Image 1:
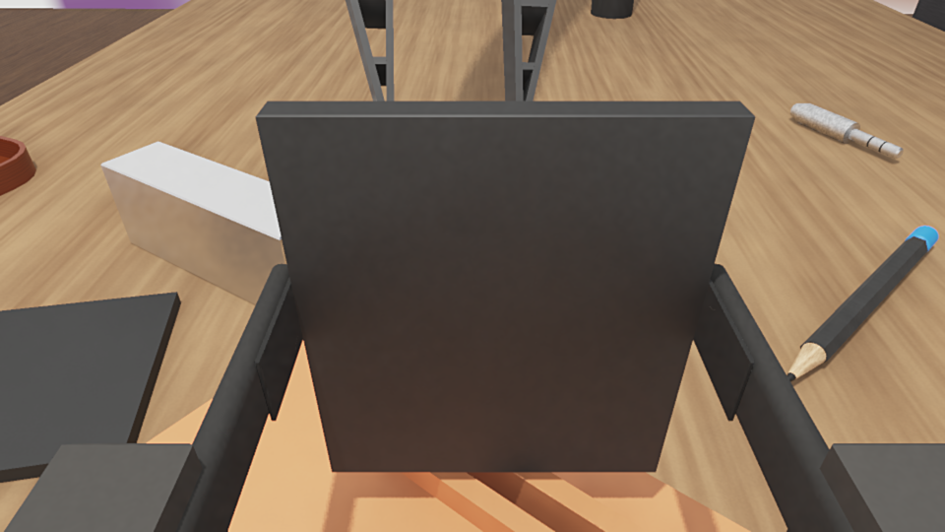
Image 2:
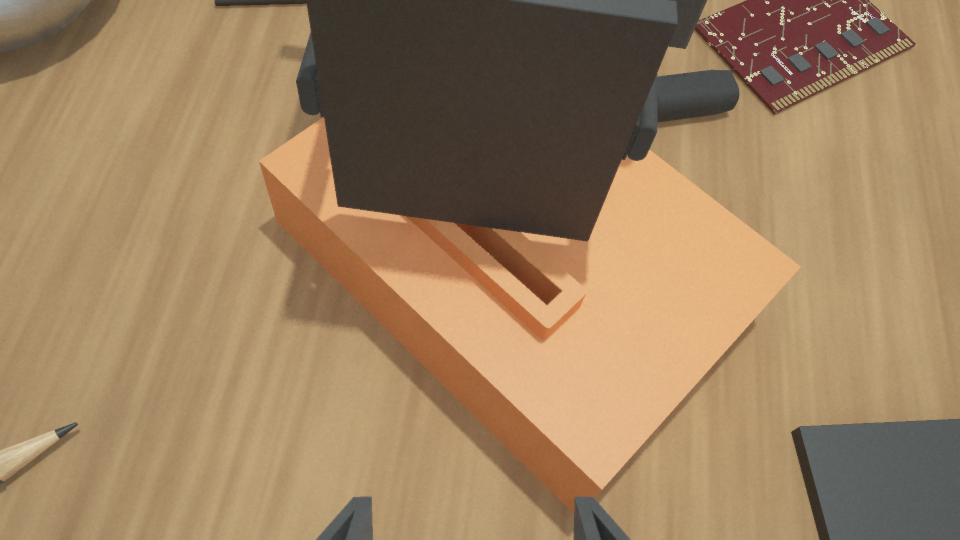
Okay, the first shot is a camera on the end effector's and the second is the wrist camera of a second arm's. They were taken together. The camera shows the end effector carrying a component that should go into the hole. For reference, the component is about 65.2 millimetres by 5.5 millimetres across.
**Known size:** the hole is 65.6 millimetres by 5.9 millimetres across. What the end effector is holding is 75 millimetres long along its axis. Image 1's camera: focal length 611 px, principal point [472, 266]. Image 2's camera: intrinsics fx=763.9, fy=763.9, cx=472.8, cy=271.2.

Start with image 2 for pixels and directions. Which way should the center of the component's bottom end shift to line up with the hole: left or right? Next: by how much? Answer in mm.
0.4 mm left
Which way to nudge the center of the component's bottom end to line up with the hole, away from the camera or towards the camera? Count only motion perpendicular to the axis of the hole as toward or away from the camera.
away
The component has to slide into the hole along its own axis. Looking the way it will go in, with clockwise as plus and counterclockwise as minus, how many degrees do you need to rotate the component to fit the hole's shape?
+38°
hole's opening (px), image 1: [495, 475]
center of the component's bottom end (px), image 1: [493, 461]
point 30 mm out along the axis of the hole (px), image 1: [499, 371]
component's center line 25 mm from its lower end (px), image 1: [496, 374]
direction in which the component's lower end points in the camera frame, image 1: [0.00, 0.81, 0.58]
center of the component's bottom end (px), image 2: [464, 215]
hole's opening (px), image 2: [462, 216]
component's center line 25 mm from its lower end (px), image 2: [471, 158]
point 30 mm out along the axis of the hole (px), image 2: [470, 147]
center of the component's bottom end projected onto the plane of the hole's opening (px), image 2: [463, 221]
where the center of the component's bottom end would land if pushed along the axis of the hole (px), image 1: [493, 469]
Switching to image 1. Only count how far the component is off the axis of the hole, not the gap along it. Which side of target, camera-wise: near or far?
Far.
